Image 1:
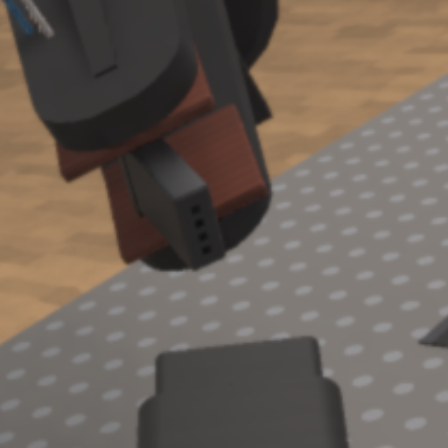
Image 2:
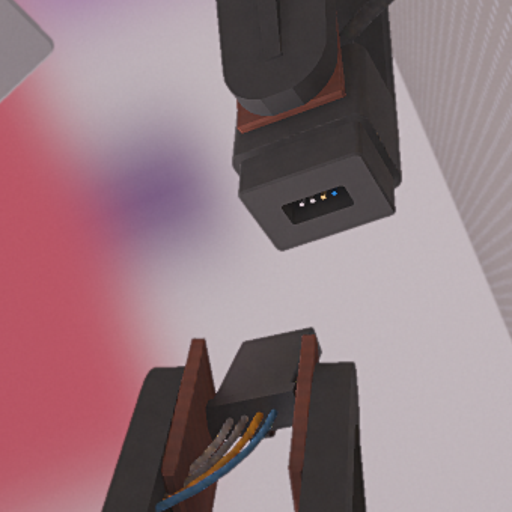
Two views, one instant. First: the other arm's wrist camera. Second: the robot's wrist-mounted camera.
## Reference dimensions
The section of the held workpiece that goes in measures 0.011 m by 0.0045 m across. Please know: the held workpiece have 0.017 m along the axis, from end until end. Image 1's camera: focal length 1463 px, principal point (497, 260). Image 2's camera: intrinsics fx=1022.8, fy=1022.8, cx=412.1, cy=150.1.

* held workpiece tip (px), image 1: (201, 230)
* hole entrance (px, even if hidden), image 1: (247, 425)
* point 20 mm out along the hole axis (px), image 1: (240, 305)
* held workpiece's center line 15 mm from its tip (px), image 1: (148, 171)
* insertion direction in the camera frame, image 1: [0.18, 0.59, -0.79]
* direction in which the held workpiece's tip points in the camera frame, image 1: [0.57, 0.49, -0.66]
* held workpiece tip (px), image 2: (282, 346)
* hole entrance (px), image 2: (317, 205)
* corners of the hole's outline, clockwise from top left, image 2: (279, 206), (343, 184), (355, 204), (293, 225)
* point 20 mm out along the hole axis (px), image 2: (317, 298)
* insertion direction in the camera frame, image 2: [-0.06, -0.66, 0.75]
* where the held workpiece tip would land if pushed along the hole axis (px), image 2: (288, 197)
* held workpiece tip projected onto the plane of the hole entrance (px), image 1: (206, 403)

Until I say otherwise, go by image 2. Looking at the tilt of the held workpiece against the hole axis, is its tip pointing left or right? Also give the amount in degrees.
right, 10.9 deg

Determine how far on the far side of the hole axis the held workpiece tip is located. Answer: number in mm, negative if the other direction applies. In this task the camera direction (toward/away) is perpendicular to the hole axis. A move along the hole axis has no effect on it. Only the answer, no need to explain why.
-1.7

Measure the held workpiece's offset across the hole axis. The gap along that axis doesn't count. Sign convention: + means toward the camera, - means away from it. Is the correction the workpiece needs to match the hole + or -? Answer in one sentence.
The correction is -.

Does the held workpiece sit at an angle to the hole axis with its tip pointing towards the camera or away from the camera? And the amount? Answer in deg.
away, 21.9 deg

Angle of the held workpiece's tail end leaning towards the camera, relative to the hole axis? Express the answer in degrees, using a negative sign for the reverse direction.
21.9

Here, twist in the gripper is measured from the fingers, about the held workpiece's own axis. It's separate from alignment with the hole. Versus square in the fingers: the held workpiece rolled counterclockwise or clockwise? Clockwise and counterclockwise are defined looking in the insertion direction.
counterclockwise

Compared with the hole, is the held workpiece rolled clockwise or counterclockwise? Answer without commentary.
clockwise

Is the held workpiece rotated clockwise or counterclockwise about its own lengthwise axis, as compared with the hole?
clockwise

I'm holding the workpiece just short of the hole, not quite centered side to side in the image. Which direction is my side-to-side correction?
Rightward.

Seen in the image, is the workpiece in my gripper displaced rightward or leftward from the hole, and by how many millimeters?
Leftward, 4.9 mm

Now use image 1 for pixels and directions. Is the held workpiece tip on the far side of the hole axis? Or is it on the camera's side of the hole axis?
camera's side
